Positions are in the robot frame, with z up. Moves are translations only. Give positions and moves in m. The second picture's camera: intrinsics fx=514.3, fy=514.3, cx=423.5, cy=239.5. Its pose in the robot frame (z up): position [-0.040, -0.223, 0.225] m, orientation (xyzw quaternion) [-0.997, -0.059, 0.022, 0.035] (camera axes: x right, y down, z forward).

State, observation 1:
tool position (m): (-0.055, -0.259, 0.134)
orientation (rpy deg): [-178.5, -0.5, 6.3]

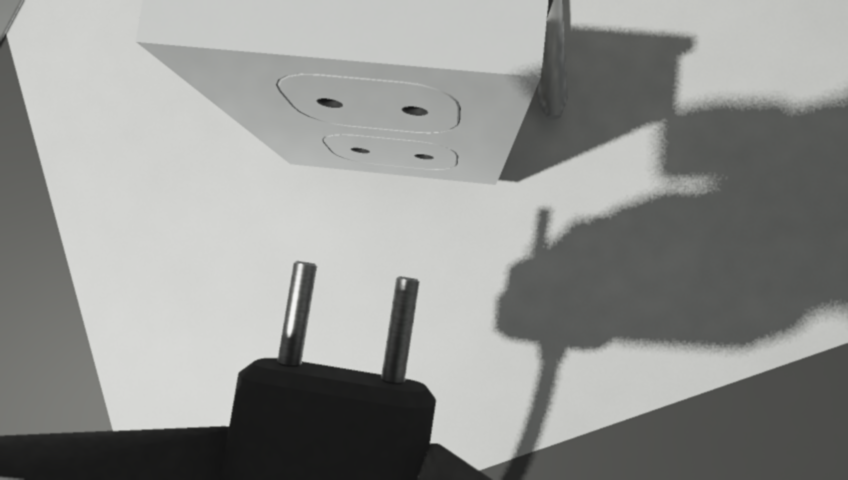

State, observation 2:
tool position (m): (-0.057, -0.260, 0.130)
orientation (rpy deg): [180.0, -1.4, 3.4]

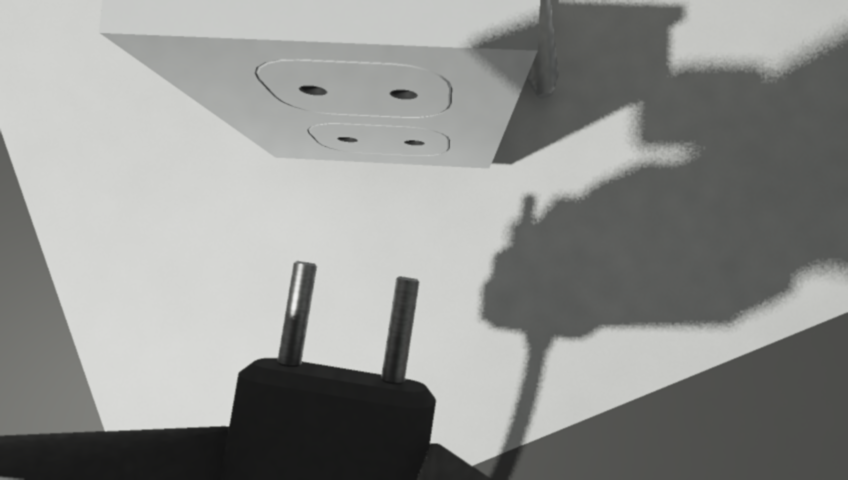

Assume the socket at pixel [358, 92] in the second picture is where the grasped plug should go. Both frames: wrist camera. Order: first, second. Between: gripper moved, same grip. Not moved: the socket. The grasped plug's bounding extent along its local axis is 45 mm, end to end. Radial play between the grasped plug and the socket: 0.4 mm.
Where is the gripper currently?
(-0.057, -0.260, 0.130)

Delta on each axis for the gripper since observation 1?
(-0.002, -0.001, -0.004)

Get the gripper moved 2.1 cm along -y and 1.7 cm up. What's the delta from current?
(0.000, -0.021, 0.017)

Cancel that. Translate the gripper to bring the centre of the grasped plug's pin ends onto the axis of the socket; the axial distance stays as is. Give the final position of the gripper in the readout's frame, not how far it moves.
(-0.061, -0.260, 0.119)
